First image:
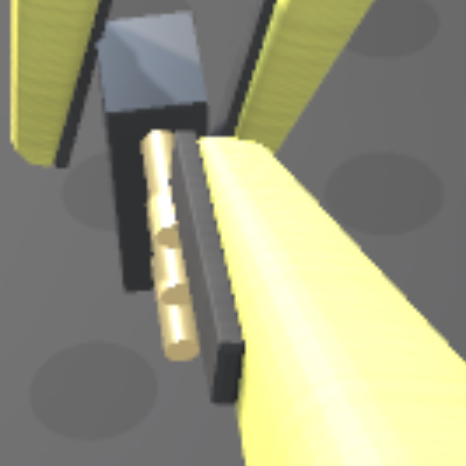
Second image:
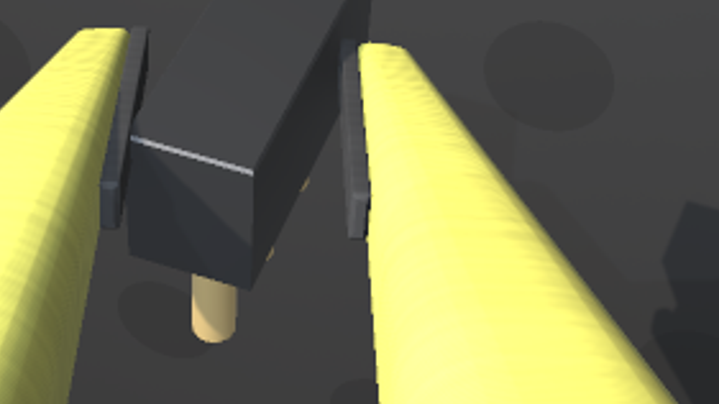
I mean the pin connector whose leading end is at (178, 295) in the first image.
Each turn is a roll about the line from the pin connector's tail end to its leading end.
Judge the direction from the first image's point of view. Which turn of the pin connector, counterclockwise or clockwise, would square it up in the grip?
clockwise
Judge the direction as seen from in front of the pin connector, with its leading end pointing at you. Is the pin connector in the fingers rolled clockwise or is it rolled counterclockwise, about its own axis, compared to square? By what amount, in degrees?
counterclockwise, 19°
